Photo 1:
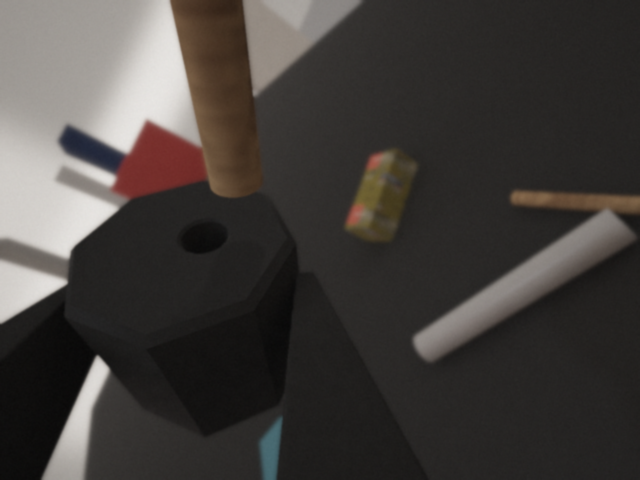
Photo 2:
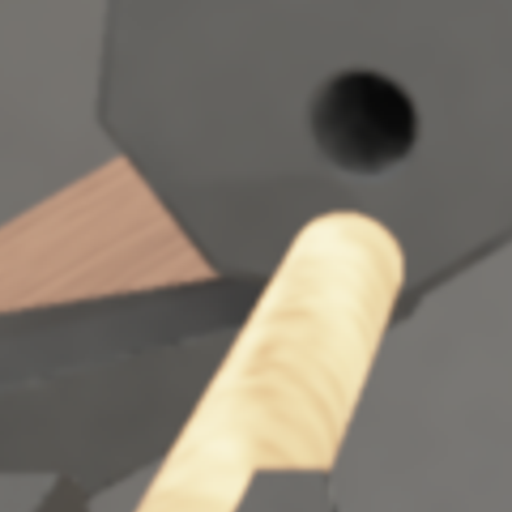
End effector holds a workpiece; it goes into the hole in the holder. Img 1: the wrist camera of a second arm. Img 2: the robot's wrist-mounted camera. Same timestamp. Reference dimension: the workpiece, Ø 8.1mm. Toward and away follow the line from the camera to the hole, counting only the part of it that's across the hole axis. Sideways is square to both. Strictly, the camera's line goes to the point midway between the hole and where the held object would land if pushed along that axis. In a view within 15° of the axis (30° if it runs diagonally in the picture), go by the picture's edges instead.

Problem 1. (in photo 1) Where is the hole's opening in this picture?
[204, 235]

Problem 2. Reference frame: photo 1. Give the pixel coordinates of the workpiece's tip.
[236, 182]

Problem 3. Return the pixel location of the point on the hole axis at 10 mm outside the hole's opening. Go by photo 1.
[188, 189]

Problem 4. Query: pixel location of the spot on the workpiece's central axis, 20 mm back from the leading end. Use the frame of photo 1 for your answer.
[213, 41]

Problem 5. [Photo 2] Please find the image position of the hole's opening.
[362, 125]

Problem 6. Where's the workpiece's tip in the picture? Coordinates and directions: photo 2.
[347, 266]

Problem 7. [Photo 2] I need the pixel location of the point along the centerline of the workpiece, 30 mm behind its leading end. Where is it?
[265, 437]

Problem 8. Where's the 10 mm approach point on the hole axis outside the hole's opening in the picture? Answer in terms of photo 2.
[336, 155]

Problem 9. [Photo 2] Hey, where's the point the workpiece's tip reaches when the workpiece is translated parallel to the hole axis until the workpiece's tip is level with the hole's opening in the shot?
[376, 223]

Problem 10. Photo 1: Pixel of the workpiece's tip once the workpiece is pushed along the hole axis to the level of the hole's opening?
[249, 236]

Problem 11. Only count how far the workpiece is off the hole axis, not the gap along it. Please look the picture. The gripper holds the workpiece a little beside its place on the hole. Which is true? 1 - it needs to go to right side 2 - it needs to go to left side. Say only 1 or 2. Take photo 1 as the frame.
2

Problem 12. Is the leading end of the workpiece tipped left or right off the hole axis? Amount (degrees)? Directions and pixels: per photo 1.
Left, 3°

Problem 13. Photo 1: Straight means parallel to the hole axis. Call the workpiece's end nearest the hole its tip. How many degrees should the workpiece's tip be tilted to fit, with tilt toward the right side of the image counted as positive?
3°

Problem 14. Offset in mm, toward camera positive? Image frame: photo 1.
3.5 mm

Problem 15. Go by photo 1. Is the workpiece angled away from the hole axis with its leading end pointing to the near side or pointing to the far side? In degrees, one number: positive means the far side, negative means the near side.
-2

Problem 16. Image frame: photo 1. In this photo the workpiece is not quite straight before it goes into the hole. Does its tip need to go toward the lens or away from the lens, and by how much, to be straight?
Away from the lens, 2°

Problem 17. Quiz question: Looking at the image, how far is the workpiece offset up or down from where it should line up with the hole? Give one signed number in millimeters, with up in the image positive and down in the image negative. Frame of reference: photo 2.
-8.2 mm

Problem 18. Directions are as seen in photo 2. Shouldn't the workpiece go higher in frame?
Yes
